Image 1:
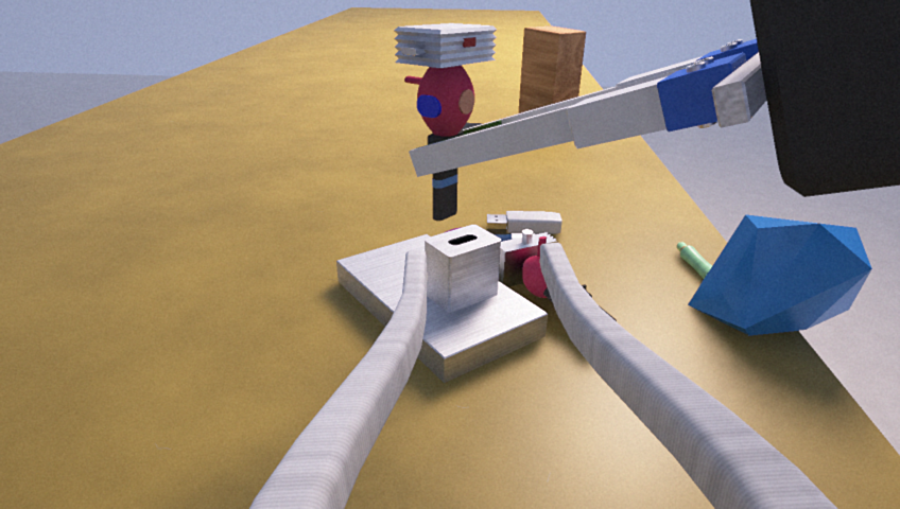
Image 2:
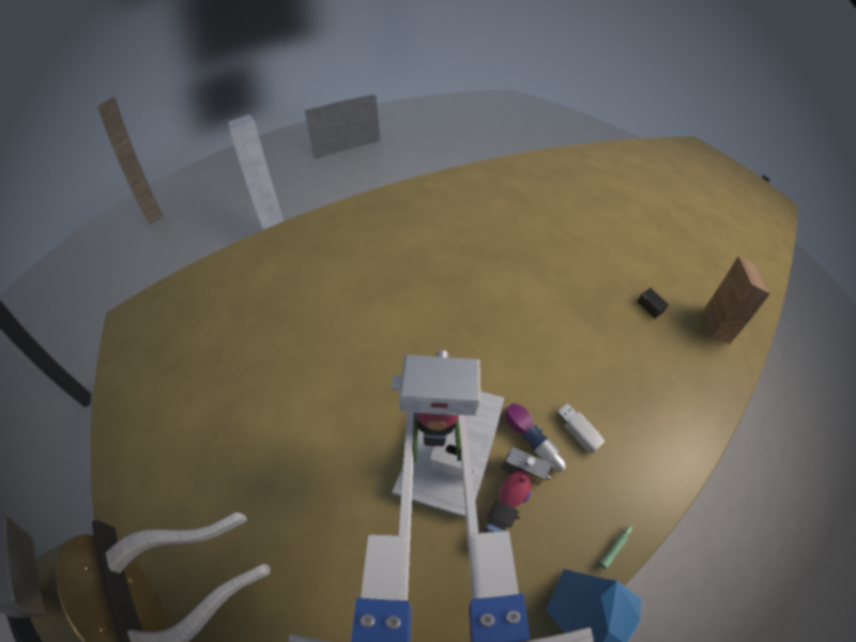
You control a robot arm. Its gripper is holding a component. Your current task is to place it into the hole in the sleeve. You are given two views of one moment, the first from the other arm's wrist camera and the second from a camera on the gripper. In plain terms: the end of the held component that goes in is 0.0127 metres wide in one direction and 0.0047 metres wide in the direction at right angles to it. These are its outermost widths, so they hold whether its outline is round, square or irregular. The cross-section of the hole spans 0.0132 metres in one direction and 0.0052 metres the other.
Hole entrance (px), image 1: [462, 239]
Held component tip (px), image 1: [444, 216]
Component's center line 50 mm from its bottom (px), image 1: [446, 88]
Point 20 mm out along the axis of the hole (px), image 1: [463, 196]
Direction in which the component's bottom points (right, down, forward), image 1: [-0.01, 0.90, 0.43]
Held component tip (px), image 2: [434, 443]
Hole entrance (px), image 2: [456, 450]
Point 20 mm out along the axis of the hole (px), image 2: [458, 439]
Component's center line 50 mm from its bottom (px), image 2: [438, 402]
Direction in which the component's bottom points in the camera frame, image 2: [-0.01, 0.66, 0.75]
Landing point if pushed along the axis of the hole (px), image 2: [434, 451]
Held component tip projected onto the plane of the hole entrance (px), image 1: [444, 251]
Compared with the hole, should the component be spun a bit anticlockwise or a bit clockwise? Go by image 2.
clockwise
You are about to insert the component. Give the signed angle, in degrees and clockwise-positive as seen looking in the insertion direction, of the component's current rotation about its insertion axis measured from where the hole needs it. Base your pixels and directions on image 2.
-15°
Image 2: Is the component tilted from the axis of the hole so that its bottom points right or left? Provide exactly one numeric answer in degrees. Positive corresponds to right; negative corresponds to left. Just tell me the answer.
-2
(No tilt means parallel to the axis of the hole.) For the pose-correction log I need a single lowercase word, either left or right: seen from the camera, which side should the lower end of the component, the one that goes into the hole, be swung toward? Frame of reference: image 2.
right
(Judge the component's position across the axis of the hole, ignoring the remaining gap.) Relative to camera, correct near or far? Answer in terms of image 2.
Far
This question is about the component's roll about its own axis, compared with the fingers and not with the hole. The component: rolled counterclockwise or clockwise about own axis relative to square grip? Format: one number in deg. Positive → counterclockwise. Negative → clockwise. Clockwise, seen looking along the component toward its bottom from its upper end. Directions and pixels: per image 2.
-5
